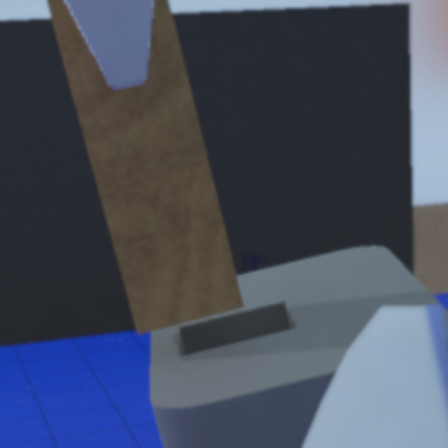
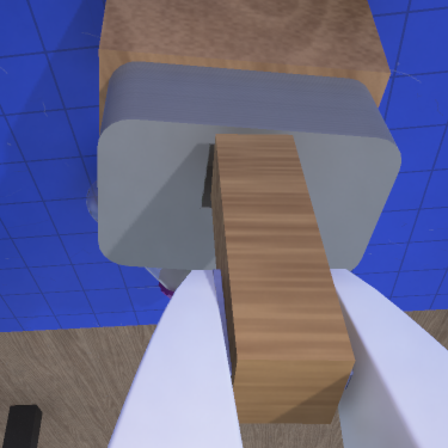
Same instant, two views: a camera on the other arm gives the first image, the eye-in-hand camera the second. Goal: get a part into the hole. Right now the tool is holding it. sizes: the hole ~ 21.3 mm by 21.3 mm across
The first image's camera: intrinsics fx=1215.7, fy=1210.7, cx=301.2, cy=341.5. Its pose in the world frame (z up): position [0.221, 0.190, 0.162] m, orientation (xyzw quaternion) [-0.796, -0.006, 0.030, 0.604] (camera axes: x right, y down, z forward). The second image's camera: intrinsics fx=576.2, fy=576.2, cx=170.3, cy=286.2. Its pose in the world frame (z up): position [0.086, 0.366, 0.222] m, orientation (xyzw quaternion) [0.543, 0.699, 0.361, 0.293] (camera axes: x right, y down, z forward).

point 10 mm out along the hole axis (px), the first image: (222, 277)
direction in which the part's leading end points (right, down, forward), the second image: [0.00, -0.71, 0.71]
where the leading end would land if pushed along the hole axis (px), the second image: (248, 155)
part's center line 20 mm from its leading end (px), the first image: (159, 206)
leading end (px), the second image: (249, 167)
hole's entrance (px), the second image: (243, 180)
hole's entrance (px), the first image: (235, 327)

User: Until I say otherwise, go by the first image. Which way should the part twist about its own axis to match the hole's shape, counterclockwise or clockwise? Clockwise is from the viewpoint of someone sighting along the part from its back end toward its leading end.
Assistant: clockwise

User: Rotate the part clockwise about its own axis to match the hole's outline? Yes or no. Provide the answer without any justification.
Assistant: yes
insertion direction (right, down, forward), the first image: [0.22, 0.93, 0.28]
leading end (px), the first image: (186, 309)
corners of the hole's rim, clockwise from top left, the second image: (210, 144), (288, 150), (272, 212), (201, 207)
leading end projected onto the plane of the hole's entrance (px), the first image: (193, 337)
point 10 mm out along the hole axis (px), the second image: (246, 201)

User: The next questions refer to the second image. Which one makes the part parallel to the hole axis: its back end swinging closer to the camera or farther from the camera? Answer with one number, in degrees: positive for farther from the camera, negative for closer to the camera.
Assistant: 0
